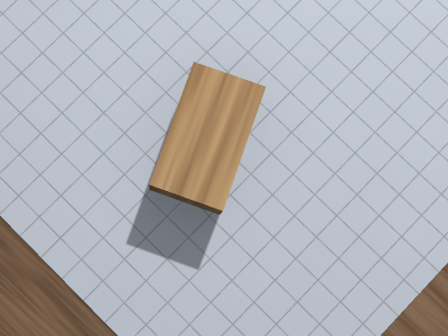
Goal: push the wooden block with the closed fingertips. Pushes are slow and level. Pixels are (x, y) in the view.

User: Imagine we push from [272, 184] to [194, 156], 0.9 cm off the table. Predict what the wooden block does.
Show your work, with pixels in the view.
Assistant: In the view, it goes mostly left.
The center of mass is at [206, 138].
The push's line passes below the center of mass.
Pushing left, below the center of mass, turns it clockwise.
Answer: It slides, and turns clockwise by about 20° (seen from above).
